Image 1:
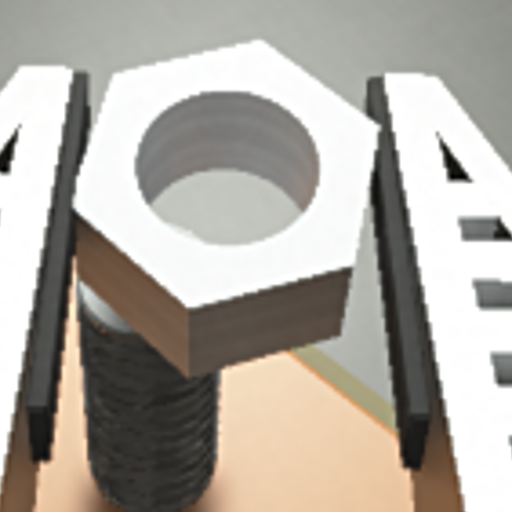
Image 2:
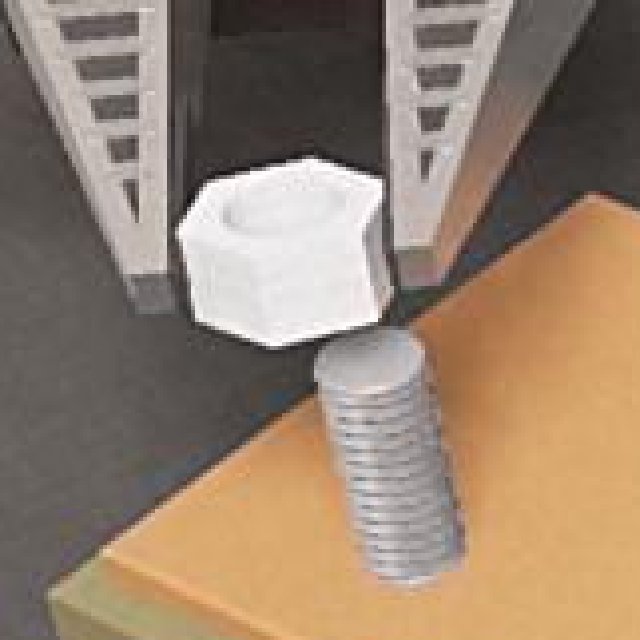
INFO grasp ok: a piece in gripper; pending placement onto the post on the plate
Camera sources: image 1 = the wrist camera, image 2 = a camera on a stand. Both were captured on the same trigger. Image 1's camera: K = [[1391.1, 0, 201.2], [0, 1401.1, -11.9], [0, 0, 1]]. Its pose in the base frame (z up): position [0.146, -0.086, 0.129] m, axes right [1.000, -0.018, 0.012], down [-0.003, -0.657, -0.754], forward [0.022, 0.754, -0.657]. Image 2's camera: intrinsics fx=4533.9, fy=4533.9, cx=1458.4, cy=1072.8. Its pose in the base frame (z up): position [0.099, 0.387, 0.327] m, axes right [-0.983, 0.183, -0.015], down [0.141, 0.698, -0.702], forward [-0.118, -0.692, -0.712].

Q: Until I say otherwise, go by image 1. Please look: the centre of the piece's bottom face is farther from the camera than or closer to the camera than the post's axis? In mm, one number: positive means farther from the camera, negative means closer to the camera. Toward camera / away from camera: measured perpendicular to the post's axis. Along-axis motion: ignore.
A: -2
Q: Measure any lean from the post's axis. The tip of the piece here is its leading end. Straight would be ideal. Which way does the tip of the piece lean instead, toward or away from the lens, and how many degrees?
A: Away from the lens, 7.8°
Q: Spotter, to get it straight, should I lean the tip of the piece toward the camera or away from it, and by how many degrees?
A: Toward the camera, 7.8°
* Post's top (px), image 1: (149, 276)
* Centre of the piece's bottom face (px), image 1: (224, 242)
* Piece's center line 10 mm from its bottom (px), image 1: (227, 166)
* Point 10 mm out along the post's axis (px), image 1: (147, 191)
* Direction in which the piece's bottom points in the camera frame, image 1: [-0.01, 0.66, 0.75]
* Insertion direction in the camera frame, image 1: [-0.01, 0.75, 0.66]
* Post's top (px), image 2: (369, 357)
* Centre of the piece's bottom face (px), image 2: (302, 296)
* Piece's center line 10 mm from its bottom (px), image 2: (283, 210)
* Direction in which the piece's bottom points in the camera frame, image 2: [0.04, 0.79, 0.61]
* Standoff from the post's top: 7 mm
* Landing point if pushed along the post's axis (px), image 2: (315, 351)
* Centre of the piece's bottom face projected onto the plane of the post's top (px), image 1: (222, 300)
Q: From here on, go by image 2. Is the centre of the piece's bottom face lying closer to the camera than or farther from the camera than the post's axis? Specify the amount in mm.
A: 3 mm farther
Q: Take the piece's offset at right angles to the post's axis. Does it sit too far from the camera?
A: Yes.
